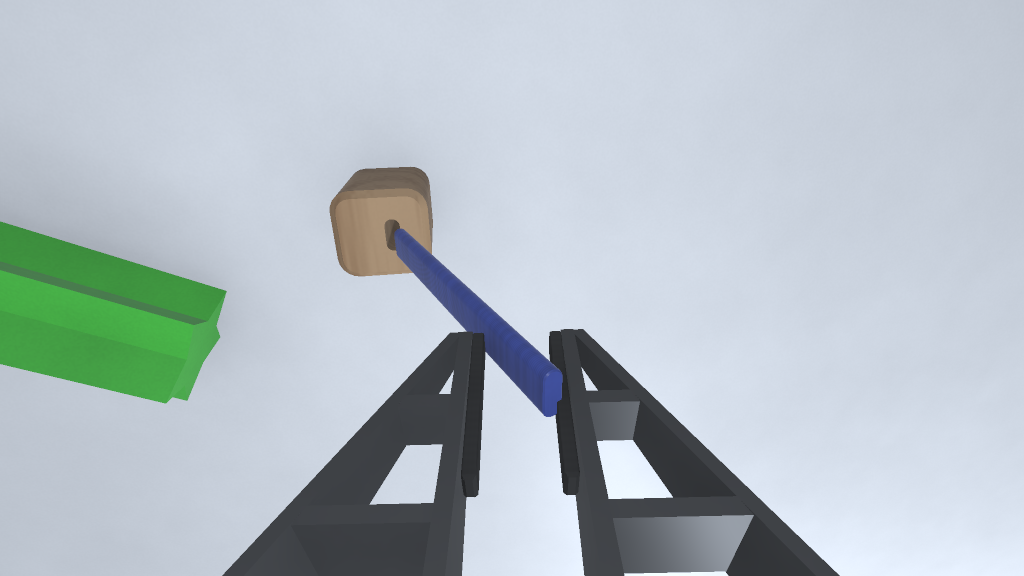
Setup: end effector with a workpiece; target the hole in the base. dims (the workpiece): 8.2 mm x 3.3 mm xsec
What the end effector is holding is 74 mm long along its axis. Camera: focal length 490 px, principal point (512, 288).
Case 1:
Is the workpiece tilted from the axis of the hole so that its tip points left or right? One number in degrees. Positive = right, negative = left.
-20

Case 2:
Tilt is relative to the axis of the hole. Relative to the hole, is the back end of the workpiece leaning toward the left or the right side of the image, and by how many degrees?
Toward the right side, 20 degrees

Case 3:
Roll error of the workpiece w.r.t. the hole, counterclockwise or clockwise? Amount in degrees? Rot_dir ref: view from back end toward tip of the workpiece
0°

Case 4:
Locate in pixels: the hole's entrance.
(393, 235)

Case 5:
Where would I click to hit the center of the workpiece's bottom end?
(401, 243)

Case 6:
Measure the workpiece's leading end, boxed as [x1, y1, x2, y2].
[394, 228, 408, 257]

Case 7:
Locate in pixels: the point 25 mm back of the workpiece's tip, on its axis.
(434, 276)

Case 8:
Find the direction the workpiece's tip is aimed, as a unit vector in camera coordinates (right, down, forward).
[-0.48, -0.37, 0.80]

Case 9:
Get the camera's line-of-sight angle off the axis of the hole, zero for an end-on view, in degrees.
18

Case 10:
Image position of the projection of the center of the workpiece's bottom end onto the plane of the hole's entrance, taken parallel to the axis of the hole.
(403, 234)
